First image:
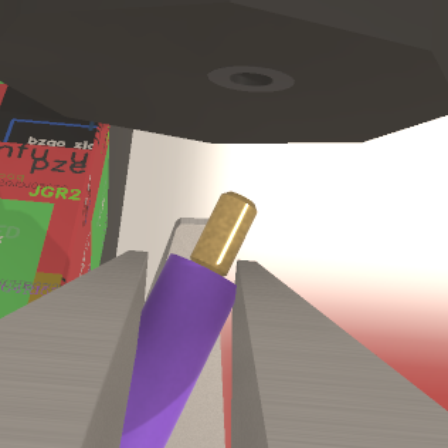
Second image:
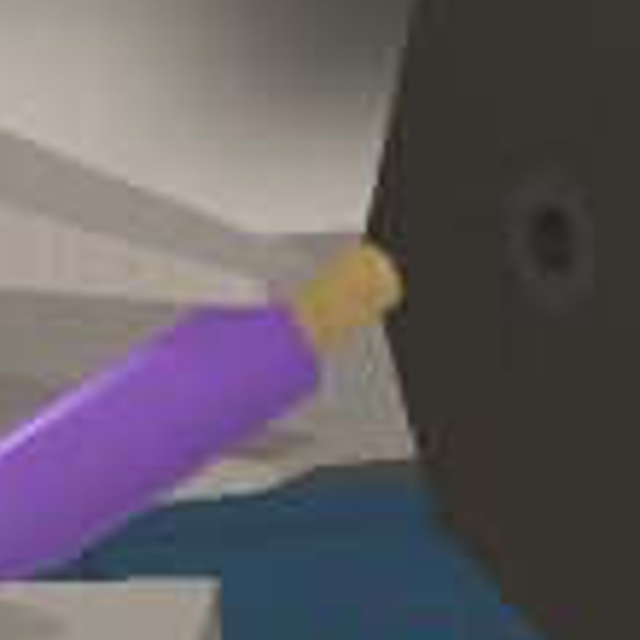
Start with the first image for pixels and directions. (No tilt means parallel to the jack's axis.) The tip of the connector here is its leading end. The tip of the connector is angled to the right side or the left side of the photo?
It is angled to the right side.
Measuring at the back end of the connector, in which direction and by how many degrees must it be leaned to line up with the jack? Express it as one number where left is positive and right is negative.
-22°
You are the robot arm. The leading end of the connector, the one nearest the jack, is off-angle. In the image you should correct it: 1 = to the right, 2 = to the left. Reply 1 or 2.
2
